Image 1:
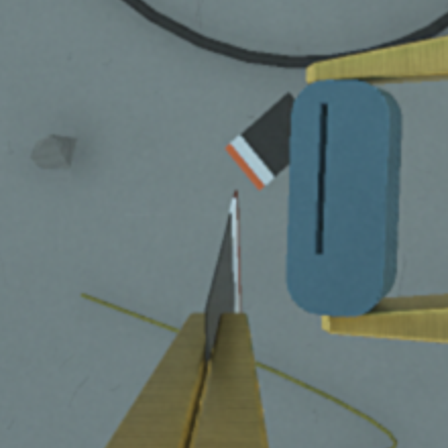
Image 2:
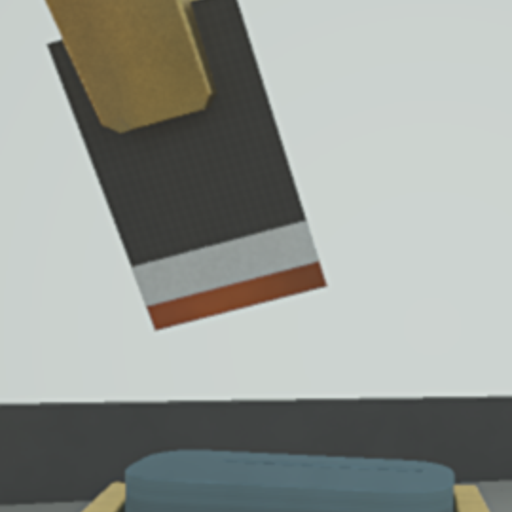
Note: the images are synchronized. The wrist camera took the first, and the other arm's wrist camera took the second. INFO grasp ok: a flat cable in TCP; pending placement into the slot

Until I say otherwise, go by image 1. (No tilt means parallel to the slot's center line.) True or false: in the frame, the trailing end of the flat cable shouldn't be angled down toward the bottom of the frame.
True
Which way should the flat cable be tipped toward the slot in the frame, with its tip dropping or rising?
dropping
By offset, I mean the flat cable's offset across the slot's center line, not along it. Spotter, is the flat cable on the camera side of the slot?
No
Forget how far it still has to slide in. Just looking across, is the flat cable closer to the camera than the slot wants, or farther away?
farther away
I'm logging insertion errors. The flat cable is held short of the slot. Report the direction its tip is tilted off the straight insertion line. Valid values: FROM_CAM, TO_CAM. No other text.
FROM_CAM
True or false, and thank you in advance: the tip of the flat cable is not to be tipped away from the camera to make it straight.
True
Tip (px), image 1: [238, 268]
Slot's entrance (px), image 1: [321, 179]
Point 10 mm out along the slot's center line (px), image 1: [307, 180]
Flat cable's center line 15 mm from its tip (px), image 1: [230, 309]
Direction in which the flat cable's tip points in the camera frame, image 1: [-0.04, -0.31, 0.95]
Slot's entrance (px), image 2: [323, 465]
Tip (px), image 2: [240, 308]
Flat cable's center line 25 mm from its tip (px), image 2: [182, 141]
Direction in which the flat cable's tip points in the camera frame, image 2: [0.26, 0.92, 0.28]
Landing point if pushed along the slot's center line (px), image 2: [236, 448]
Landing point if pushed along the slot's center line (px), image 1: [275, 254]
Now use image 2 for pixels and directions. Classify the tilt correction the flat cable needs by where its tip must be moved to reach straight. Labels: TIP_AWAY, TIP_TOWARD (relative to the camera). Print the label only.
TIP_TOWARD
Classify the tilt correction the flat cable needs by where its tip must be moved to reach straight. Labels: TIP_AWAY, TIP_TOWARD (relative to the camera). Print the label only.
TIP_TOWARD
